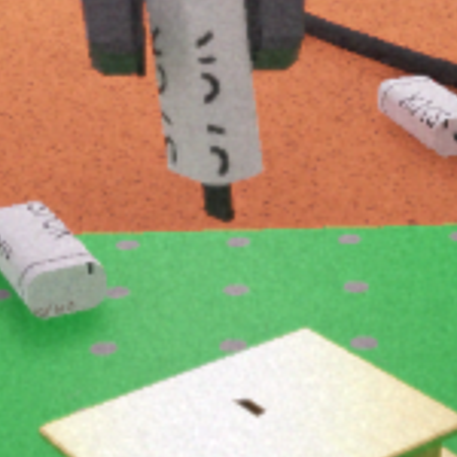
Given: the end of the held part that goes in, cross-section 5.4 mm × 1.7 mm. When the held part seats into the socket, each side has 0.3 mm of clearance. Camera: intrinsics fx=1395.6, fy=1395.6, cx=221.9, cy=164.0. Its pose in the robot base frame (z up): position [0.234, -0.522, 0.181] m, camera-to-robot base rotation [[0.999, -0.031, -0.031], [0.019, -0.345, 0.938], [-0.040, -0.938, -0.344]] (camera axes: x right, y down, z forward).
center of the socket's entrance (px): [251, 406]
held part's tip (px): [221, 217]
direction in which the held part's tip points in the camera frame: [0.12, 0.95, 0.30]
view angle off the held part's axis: 70.5 degrees
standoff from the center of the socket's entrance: 28 mm
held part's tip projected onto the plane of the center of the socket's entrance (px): [229, 400]
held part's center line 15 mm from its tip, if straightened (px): [216, 111]

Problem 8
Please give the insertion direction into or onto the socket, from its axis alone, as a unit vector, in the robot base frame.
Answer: [0.00, 0.00, -1.00]

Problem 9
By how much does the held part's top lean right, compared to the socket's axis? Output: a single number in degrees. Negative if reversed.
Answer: -4.5

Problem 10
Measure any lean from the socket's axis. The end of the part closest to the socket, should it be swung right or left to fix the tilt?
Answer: It should be swung left.

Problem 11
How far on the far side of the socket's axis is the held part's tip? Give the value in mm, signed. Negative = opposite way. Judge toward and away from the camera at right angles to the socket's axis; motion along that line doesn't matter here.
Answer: +2

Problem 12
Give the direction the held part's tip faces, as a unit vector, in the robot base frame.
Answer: [0.08, -0.04, -1.00]

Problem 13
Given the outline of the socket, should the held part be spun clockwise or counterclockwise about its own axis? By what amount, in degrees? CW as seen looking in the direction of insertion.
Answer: Can't tell exactly from this view: probably between 21.0 degrees clockwise and 15.0 degrees counterclockwise. A closer look or another angle would help.
